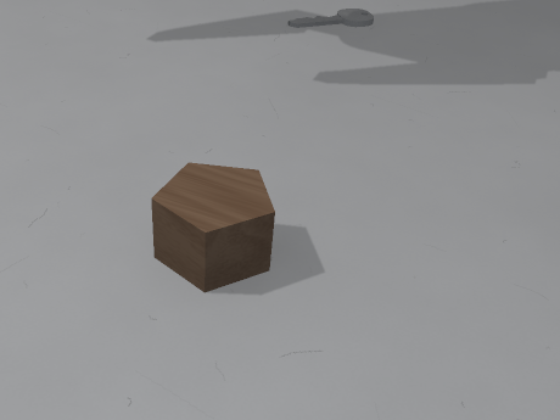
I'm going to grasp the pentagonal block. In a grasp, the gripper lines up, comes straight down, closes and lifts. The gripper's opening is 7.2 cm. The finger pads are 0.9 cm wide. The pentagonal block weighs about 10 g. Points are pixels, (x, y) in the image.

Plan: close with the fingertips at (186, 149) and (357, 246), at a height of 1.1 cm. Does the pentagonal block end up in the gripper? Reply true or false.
false
